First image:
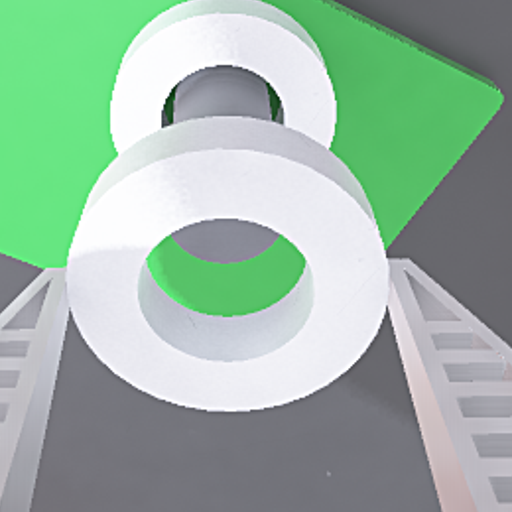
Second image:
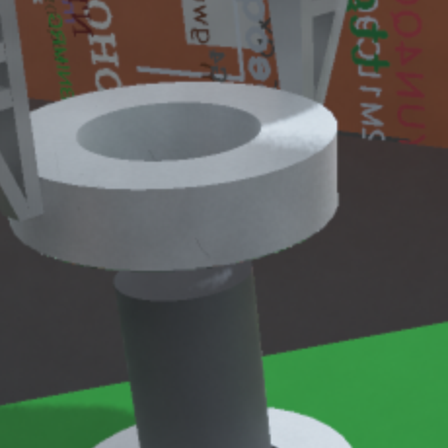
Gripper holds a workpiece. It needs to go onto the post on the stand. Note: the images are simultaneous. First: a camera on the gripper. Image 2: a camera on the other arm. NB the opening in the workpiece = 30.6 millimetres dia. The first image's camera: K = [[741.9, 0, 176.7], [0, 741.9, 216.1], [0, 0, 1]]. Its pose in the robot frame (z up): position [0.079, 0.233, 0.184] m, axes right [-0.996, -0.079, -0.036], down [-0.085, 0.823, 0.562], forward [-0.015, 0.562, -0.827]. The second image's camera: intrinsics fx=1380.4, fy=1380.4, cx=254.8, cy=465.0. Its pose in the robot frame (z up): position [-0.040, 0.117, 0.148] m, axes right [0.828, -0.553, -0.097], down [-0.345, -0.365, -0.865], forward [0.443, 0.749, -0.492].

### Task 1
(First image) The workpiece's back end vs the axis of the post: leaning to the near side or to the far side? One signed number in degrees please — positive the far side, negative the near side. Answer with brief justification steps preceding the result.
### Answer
If it were straight, the workpiece would be seen about 37° from end-on
It's seen about 33° from end-on
Its back end leans 37 - 33 = 4° to the near side, so its leading end points to the far side
Answer: -4

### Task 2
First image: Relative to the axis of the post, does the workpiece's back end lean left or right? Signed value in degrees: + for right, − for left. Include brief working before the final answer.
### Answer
Leading end at [225, 252]
10 mm back along its center line: [225, 283]
If it were straight, that would be at [226, 286]
The difference has a component of 1.3 px left
At about 5.69 px/mm, that's 1.3 / 5.69 = 0.2 mm
Its back end leans asin(0.2 / 10) = 1° that way, so its leading end points right
Answer: -1

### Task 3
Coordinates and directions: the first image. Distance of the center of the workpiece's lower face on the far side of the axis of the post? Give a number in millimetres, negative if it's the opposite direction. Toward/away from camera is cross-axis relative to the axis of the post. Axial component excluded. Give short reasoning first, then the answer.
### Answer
The first image: leading end at [225, 252], post at [225, 215]
The second image: leading end at [174, 206], post at [183, 273]
Let g be the gap along the axis, d the offset away from the first image's camera, and s the offset to the right in the first image
s ≈ -0.1 mm
In the first image it looks 6.8 mm out along the axis: 0.56 g + 0.83 d = 6.8
In the second image it looks 11.2 mm out along the axis: 0.93 g + 0.29 d - 0.22 s = 11.2
Solving: g = 12.0 mm, d = 0.1 mm
Answer: 0.1

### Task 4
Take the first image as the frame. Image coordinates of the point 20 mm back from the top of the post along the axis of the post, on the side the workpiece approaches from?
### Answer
[227, 278]

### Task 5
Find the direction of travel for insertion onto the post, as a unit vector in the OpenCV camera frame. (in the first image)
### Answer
[0.04, -0.56, 0.83]

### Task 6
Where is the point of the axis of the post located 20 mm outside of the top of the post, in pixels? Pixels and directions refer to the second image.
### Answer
[168, 160]

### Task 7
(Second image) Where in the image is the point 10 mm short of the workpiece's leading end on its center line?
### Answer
[170, 149]

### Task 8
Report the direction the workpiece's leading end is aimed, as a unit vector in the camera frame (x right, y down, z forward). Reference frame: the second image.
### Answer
[0.04, 0.85, 0.52]

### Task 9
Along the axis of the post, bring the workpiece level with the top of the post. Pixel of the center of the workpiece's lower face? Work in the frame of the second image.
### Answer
[182, 272]

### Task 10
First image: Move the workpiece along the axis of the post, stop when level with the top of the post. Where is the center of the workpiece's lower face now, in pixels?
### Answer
[224, 216]
